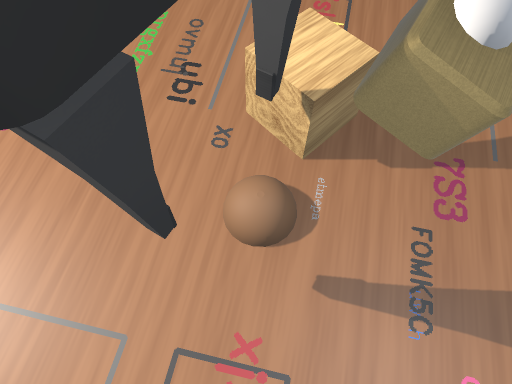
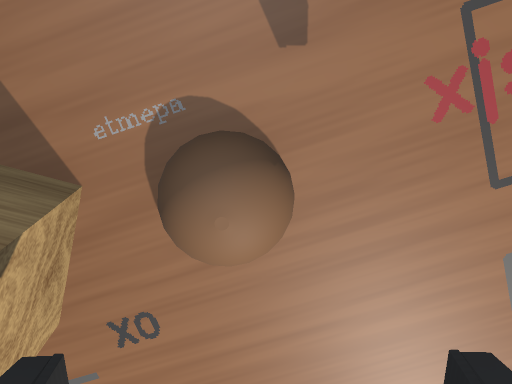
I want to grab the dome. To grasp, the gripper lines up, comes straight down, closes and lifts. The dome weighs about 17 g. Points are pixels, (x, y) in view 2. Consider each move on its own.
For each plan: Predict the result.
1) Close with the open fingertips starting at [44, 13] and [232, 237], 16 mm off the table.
A finger hits the dome on the way in.
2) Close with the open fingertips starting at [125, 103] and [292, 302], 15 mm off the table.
It slips out of the fingers as they lift.
